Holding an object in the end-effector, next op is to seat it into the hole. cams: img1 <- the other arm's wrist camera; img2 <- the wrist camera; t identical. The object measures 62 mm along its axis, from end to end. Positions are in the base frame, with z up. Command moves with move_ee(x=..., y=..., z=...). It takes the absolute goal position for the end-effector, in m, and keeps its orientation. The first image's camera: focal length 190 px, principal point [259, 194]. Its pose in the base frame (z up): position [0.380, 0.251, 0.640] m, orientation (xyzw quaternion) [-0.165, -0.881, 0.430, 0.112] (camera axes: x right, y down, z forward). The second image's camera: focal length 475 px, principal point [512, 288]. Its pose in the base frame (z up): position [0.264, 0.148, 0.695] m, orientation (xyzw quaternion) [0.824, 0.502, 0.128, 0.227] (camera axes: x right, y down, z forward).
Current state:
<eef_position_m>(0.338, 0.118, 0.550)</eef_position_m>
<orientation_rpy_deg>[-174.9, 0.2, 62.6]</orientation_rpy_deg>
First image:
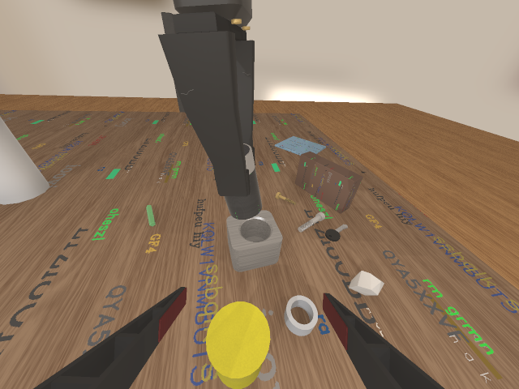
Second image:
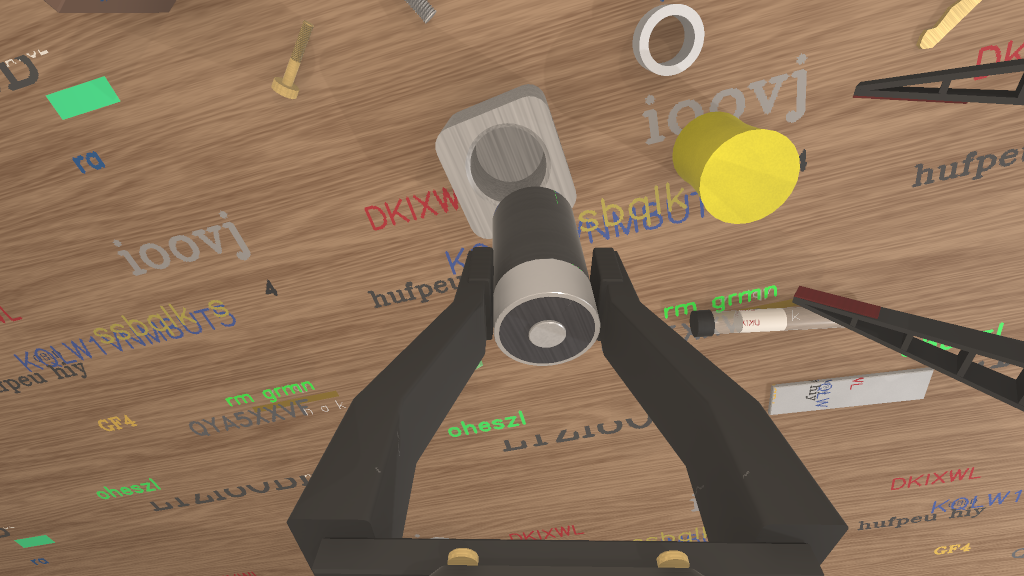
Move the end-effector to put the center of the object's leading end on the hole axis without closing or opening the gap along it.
move_ee(x=0.323, y=0.113, z=0.550)
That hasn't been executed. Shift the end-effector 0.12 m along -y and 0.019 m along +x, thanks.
move_ee(x=0.357, y=-0.002, z=0.550)
